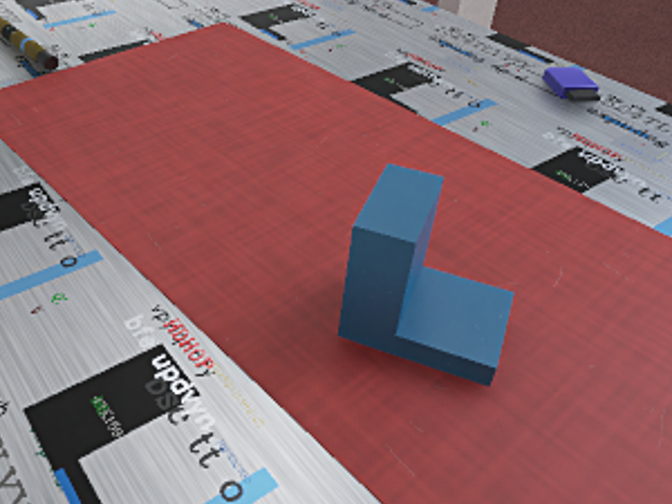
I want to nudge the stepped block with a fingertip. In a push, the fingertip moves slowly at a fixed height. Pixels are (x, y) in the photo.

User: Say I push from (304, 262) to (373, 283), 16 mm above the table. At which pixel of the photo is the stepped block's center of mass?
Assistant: (405, 274)

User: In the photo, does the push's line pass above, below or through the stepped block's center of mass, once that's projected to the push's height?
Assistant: Through it

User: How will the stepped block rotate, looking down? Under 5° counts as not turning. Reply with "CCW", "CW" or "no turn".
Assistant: no turn
